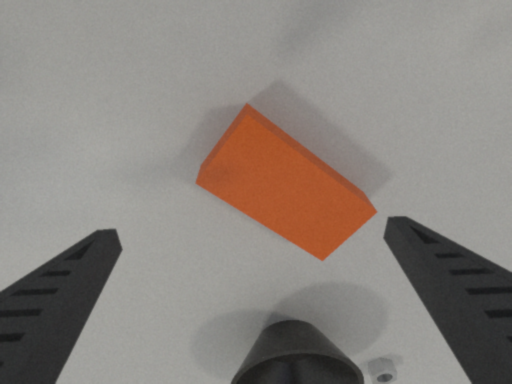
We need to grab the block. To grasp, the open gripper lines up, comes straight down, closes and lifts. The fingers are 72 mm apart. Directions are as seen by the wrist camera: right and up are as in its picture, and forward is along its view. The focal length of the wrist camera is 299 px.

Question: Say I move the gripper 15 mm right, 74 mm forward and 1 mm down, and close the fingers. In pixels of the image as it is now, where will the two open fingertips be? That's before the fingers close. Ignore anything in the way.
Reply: [213, 218] and [352, 212]

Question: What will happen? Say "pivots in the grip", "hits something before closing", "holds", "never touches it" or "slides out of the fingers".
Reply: hits something before closing

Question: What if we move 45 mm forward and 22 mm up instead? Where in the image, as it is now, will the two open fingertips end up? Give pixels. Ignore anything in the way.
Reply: [168, 170] and [339, 163]

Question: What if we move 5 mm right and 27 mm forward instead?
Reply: [168, 227] and [368, 218]

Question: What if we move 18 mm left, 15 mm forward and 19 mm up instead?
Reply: [83, 172] and [309, 163]
